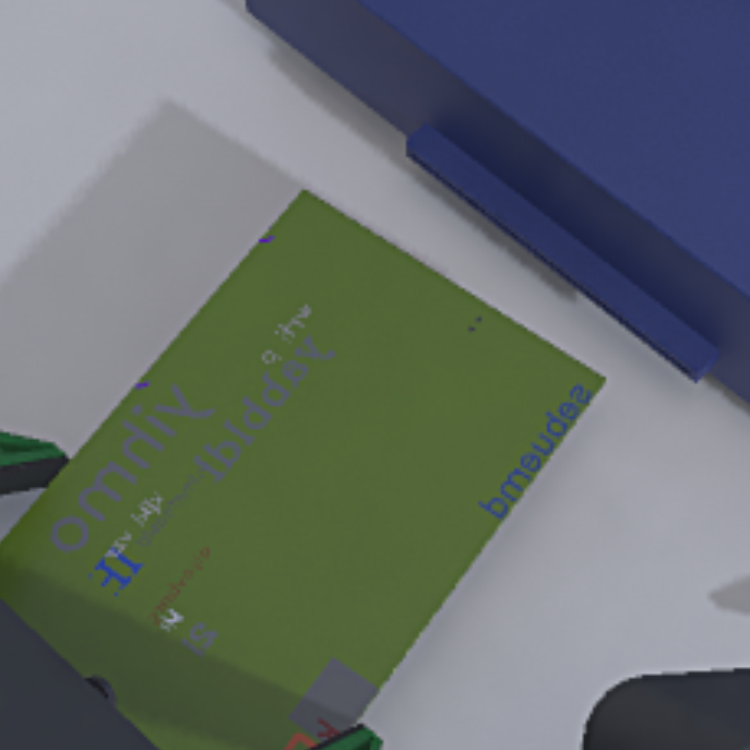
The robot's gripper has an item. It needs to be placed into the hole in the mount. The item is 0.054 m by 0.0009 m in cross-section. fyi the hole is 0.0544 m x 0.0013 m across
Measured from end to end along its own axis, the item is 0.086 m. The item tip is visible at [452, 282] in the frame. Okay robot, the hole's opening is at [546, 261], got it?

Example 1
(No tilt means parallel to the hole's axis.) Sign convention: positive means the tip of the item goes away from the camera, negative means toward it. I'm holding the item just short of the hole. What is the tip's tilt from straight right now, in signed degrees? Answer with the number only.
2

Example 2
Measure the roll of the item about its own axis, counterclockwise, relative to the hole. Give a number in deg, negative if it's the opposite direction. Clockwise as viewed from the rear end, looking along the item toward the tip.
0

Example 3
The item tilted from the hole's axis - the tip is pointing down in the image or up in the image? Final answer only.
Up

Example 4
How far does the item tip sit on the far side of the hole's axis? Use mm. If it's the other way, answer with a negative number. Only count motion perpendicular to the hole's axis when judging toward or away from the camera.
0.7

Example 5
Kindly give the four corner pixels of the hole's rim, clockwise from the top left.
[415, 156], [684, 367], [683, 370], [416, 160]

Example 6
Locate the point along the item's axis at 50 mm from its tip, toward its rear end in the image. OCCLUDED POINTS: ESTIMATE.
[235, 555]

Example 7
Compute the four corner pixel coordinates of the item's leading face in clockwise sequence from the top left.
[311, 192], [599, 373], [599, 375], [312, 195]

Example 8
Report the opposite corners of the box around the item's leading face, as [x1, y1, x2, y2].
[311, 192, 599, 375]

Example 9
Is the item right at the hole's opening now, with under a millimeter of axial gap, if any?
No

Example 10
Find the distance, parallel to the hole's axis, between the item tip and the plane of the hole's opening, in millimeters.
12.4 mm

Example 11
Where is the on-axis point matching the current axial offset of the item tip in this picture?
[490, 317]

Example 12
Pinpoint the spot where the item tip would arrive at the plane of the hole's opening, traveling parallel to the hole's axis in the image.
[509, 226]
